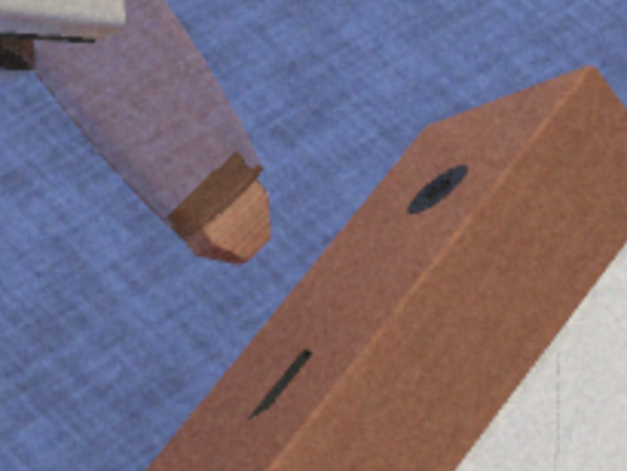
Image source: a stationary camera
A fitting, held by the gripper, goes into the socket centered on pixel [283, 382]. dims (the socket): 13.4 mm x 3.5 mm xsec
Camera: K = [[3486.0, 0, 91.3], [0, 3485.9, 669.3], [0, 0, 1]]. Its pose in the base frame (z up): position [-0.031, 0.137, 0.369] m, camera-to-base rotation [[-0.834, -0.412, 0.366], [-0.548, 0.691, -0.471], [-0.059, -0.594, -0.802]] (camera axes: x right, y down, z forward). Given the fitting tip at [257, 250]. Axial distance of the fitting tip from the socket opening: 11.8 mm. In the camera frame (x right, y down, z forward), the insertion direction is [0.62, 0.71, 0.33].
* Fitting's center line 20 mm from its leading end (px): [162, 121]
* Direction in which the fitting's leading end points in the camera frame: [0.59, 0.75, 0.31]
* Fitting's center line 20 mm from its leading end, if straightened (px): [157, 126]

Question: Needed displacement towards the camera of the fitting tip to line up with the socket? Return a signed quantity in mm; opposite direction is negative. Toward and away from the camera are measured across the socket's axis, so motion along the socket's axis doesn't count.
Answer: 11

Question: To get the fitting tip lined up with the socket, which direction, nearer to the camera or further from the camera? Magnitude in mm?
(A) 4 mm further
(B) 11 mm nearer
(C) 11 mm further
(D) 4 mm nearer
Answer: B

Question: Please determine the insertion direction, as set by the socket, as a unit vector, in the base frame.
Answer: [-0.69, 0.00, -0.72]

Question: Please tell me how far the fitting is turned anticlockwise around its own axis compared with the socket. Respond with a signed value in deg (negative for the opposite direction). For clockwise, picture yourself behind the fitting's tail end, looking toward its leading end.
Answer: -10

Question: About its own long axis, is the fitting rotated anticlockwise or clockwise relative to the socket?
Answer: Clockwise

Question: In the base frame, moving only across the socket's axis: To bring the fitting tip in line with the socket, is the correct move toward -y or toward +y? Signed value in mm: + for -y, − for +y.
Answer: -13

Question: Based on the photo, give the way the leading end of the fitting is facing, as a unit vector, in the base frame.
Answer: [-0.69, 0.05, -0.73]
